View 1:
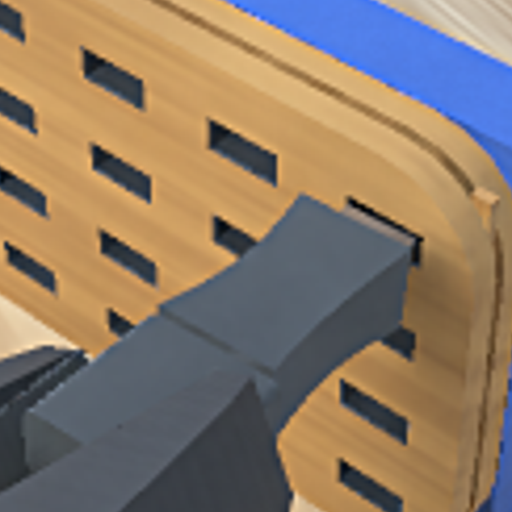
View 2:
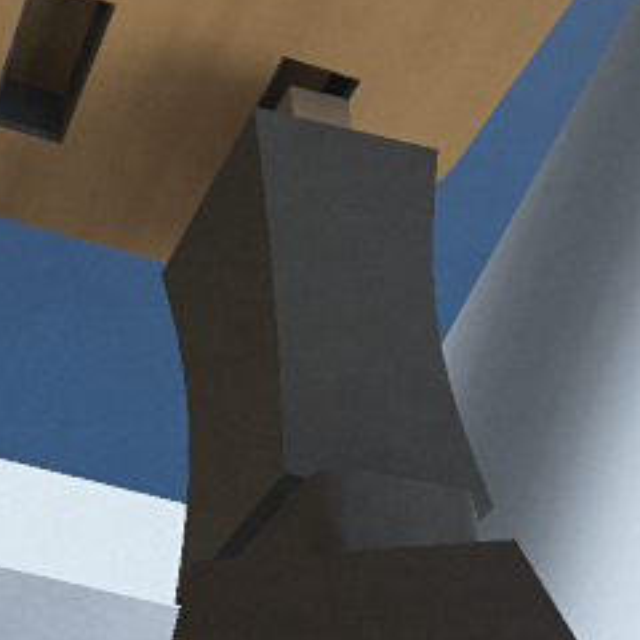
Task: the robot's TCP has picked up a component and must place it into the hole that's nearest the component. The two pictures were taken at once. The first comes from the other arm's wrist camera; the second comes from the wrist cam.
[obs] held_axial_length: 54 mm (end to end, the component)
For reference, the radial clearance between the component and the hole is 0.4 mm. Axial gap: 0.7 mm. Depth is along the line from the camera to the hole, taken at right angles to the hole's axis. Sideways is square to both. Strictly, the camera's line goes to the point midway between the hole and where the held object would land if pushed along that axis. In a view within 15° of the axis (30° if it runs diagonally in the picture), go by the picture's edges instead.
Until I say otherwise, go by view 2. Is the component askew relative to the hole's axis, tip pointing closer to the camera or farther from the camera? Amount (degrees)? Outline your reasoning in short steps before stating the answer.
If it were straight, the component would be seen about 40° from end-on
It's seen about 46° from end-on
Its tail end leans 46 - 40 = 6° farther from the camera, so its tip points closer to the camera
Final answer: 6 degrees closer
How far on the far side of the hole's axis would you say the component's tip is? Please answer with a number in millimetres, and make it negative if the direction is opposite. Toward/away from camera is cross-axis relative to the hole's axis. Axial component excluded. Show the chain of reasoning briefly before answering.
View 2: tip at (285, 145), hole at (283, 136)
View 1: tip at (380, 234), hole at (383, 232)
Let g be the gap along the axis, d the offset away from view 2's camera, and s the offset to the right in view 2
s ≈ 0.1 mm
In view 2 it looks 0.6 mm out along the axis: 0.64 g + 0.77 d = 0.6
In view 1 it looks 0.5 mm out along the axis: 0.81 g - 0.49 d - 0.32 s = 0.5
Solving: g = 0.8 mm, d = 0.2 mm
Final answer: 0.2
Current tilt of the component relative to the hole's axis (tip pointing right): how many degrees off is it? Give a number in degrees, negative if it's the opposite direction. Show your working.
Tip at (285, 145)
30 mm back along its center line: (318, 505)
If it were straight, that would be at (288, 481)
The difference has a component of 30.4 px right
At about 16.61 px/mm, that's 30.4 / 16.61 = 1.8 mm
Its tail end leans asin(1.8 / 30) = 3° that way, so its tip points left
Final answer: -3
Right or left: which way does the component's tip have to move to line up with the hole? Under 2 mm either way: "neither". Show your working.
Tip at (285, 145), hole at (283, 136)
Gap along the axis ≈ 0.7 mm
Pushed straight in, it lands at (285, 138)
Its miss has a component of 1.4 px right
Scale that way ≈ 14.26 px/mm
Offset = 1.4 / 14.26 = 0.1 mm
Final answer: neither
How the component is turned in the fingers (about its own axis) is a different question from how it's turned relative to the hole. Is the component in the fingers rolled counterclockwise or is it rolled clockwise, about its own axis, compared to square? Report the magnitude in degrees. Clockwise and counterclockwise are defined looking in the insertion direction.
25 degrees clockwise
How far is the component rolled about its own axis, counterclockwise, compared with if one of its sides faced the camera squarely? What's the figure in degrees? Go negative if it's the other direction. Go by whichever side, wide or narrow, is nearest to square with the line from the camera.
-29
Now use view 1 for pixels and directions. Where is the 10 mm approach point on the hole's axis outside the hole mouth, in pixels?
(333, 274)
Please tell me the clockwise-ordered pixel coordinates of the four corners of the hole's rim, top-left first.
(349, 198), (420, 238), (418, 266), (348, 226)
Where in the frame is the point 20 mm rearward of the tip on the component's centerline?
(285, 315)
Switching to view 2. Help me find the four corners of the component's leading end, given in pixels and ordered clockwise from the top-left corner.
(289, 85), (344, 98), (281, 199), (230, 188)
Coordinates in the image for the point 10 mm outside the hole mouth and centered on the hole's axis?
(284, 236)
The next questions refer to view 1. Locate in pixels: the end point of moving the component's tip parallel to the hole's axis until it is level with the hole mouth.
(384, 231)
